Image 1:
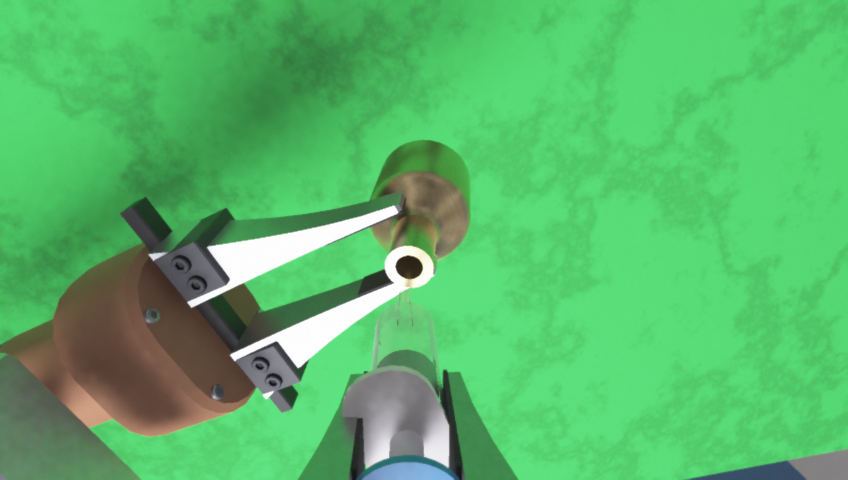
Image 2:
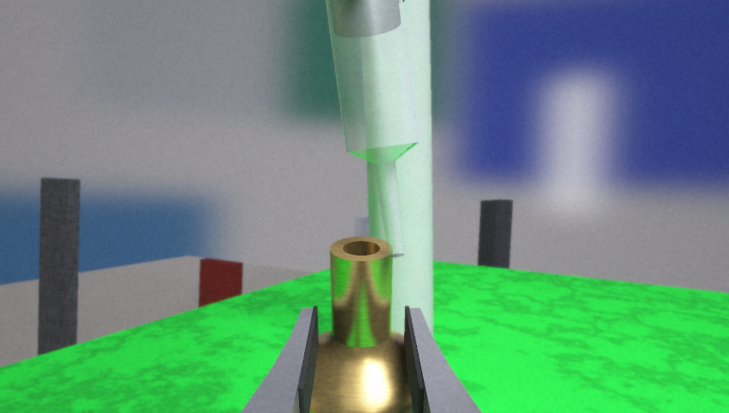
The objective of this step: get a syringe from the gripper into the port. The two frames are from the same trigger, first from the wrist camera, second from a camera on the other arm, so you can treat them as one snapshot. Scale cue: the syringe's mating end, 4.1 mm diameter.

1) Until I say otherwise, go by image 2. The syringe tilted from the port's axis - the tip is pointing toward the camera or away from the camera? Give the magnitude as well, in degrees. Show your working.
If it were straight, the syringe would be seen about 66° from end-on
It's seen about 77° from end-on
Its rear end leans 77 - 66 = 11° away from the camera, so its tip points toward the camera
=> Toward, 11 deg
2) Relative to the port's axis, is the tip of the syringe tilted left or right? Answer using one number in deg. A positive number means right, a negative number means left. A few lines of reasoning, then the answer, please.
Tip at (396,255)
30 mm back along its center line: (377,106)
If it were straight, that would be at (400,105)
The difference has a component of 22.2 px left
At about 5.27 px/mm, that's 22.2 / 5.27 = 4.2 mm
Its rear end leans asin(4.2 / 30) = 8° that way, so its tip points right
=> 8
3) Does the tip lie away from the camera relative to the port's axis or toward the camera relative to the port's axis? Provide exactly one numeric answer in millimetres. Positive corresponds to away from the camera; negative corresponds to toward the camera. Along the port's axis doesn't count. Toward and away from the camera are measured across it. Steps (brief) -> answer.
Image 2: tip at (396,255), port at (361,248)
Image 1: tip at (404,293), port at (409,267)
Let g be the gap along the axis, d the offset away from image 2's camera, and s the offset to the right in image 2
s ≈ 7.3 mm
In image 2 it looks -1.5 mm out along the axis: 0.92 g + 0.39 d - 0.02 s = -1.5
In image 1 it looks 0.1 mm across the axis (right is positive): 0.83 d + 0.56 s = 0.1
Solving: g = 0.6 mm, d = -4.8 mm
=> -4.8
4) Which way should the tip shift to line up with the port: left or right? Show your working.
Tip at (396,255), port at (361,248)
Gap along the axis ≈ 0.5 mm
Pushed straight in, it lands at (396,257)
Its miss has a component of 35.1 px right
Scale that way ≈ 4.79 px/mm
Offset = 35.1 / 4.79 = 7.3 mm
=> Left
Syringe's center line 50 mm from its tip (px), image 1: (405,391)
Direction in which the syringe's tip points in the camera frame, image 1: [-0.03, -0.28, 0.96]
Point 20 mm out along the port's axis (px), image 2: (361,156)
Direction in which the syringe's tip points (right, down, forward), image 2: [0.13, 0.99, 0.11]
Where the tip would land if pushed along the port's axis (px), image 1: (404,292)
